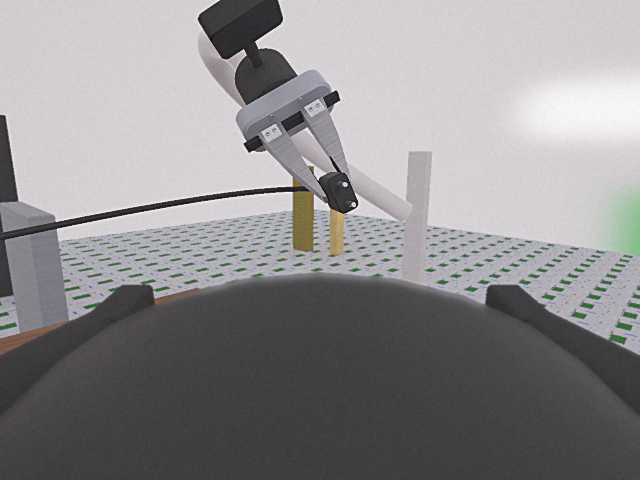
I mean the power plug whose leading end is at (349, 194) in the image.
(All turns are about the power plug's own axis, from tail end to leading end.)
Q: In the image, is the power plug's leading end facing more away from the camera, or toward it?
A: toward

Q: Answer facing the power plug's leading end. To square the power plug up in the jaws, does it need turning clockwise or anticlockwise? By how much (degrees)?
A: anticlockwise, 4.6°

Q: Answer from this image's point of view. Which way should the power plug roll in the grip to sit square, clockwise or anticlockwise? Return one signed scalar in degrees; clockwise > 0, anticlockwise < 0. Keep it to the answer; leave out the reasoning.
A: -4.6
